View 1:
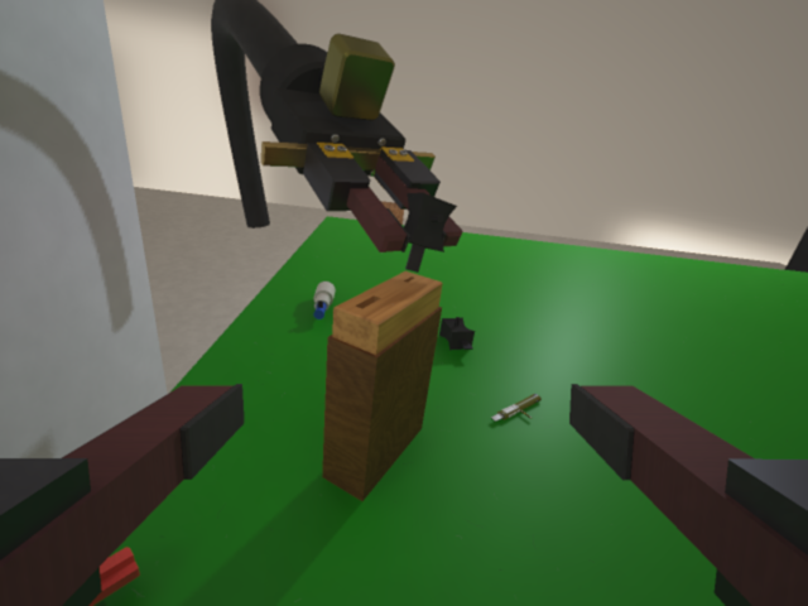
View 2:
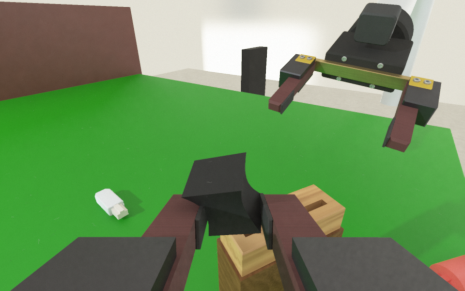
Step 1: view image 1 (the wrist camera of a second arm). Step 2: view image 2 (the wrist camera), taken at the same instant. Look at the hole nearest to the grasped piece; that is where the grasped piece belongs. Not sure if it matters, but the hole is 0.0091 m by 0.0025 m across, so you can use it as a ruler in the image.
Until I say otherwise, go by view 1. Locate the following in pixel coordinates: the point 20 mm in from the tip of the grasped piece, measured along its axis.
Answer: [421, 235]
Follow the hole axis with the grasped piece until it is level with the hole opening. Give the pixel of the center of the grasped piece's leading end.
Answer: [411, 276]
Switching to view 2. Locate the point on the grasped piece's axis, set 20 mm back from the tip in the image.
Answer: [232, 206]
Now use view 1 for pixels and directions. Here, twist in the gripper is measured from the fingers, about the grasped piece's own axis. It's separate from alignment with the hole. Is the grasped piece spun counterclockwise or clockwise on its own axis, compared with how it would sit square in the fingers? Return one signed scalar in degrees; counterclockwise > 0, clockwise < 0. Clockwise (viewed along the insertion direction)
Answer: -7
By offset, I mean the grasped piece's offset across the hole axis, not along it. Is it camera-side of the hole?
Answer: No.
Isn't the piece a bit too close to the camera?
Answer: No
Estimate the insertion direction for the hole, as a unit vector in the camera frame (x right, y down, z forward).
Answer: [-0.11, 0.90, 0.42]
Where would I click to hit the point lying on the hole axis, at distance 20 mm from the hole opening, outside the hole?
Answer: [413, 243]
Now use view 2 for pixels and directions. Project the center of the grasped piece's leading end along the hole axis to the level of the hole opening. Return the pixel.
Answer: [245, 237]
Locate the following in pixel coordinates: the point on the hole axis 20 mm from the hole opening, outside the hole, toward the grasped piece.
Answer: [254, 199]
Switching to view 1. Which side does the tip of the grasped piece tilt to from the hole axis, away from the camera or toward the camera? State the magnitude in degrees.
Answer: 19 deg toward
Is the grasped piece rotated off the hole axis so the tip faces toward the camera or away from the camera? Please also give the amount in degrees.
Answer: 19 deg toward
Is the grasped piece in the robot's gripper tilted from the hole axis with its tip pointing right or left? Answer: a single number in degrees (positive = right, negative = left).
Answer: -9
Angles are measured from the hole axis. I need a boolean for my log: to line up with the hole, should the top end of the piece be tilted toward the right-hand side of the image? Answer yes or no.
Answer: no
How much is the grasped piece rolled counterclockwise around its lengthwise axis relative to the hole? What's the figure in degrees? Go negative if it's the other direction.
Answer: -36
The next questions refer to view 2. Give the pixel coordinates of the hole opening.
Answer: [252, 231]
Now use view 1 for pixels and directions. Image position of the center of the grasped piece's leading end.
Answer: [411, 271]
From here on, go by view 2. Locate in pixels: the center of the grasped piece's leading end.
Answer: [245, 232]
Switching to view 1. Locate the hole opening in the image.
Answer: [409, 279]
